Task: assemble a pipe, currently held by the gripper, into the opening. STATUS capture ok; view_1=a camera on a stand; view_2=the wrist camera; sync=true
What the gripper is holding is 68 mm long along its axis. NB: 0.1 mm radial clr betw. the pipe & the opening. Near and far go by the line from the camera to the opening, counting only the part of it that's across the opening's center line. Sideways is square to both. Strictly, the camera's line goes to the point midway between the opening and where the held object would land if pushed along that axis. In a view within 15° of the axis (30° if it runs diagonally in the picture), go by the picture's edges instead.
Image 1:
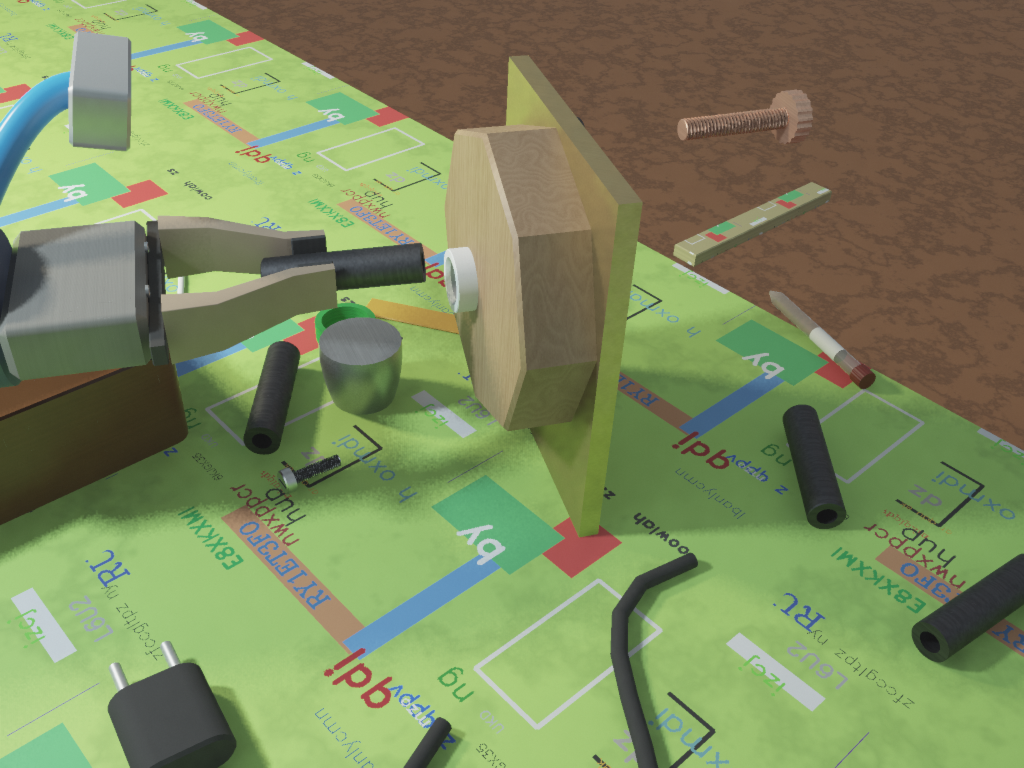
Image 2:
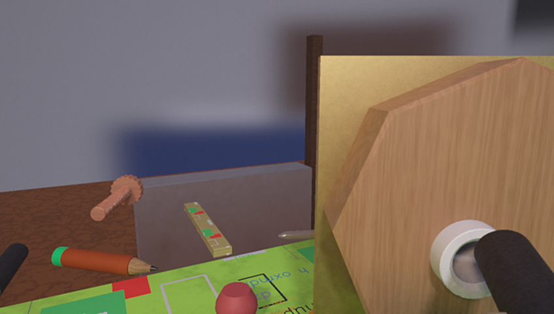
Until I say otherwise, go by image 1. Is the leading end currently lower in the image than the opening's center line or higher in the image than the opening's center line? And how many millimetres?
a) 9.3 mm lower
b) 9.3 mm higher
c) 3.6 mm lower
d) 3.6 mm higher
b
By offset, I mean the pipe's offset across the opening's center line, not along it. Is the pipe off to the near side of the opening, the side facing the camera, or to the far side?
near
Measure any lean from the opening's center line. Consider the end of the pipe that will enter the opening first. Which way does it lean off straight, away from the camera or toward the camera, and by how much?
Toward the camera, 16°
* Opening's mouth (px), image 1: (450, 281)
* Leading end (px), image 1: (423, 262)
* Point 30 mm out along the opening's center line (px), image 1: (382, 289)
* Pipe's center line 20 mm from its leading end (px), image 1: (376, 267)
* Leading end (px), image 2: (502, 252)
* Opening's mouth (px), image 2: (478, 264)
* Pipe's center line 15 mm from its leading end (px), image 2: (520, 282)
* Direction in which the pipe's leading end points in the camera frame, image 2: [0.25, -0.32, 0.91]
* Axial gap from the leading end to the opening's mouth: 12.2 mm
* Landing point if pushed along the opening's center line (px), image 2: (481, 237)
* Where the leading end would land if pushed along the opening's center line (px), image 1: (450, 259)
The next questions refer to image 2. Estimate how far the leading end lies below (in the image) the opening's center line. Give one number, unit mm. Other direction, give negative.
-8.4
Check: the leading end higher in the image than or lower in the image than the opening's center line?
Higher
